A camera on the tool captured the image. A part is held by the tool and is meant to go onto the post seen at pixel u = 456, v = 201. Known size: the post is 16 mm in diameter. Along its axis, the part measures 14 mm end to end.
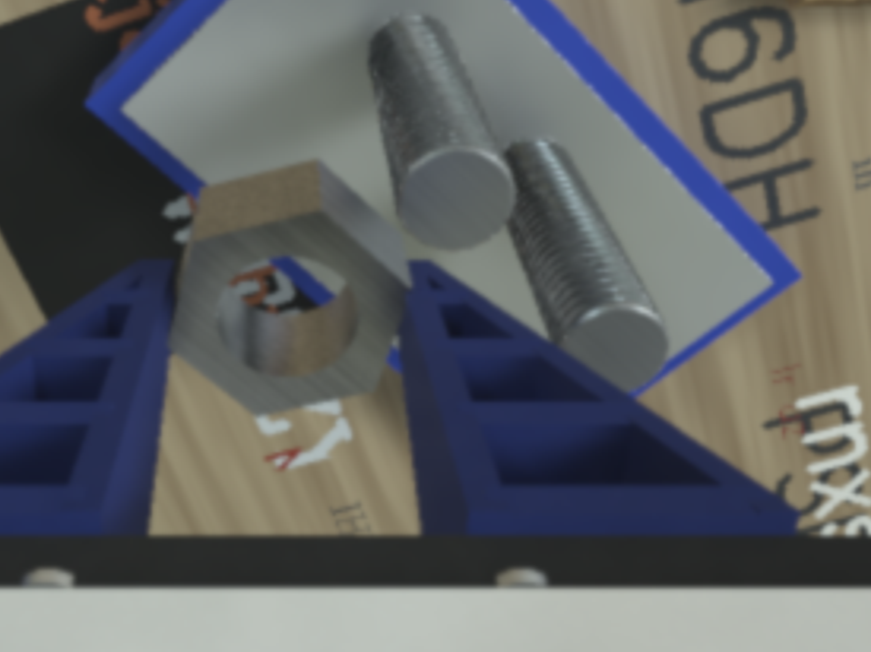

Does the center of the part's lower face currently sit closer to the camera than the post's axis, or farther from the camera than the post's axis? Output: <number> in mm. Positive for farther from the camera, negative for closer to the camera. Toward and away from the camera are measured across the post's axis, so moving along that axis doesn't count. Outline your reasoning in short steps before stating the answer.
Leading end at (287, 259), post at (456, 201)
Gap along the axis ≈ 7.4 mm
Pushed straight on, it lands at (287, 232)
Its miss has a component of 5.5 px farther from the camera
Scale that way ≈ 6.74 px/mm
Offset = 5.5 / 6.74 = 0.8 mm
Answer: 0.8
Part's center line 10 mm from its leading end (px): (287, 302)
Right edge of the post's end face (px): (511, 192)
